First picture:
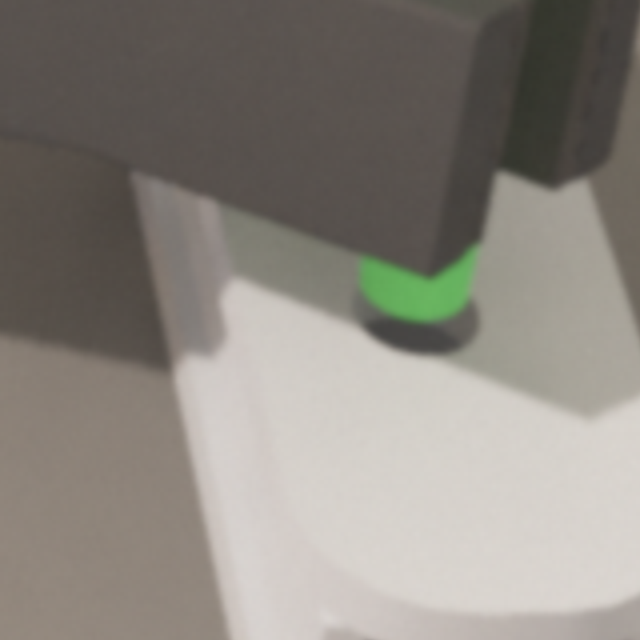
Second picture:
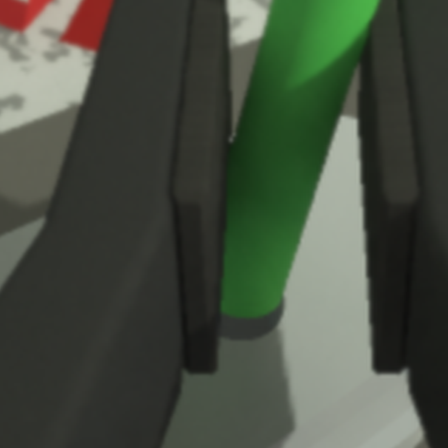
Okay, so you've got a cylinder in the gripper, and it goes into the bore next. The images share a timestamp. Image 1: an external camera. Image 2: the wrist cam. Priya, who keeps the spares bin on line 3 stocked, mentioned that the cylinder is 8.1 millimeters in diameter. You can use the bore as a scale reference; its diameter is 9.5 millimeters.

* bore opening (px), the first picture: [416, 313]
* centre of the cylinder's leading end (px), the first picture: [414, 282]
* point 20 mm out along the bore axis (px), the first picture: [458, 103]
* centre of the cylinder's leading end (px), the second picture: [240, 279]
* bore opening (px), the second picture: [234, 295]
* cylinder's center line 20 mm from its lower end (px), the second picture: [292, 106]
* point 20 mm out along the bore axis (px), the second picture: [284, 126]
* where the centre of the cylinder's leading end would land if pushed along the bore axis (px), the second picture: [233, 301]
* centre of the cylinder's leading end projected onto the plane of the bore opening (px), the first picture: [408, 309]
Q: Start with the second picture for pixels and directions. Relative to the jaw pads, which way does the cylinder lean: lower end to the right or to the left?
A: left
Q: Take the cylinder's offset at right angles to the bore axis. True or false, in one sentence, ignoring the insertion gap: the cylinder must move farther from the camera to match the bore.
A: True, it must move farther from the camera.
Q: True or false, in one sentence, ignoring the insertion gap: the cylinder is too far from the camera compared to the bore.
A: False, it is not too far from the camera.
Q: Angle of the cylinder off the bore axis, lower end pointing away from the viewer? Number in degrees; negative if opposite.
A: 0
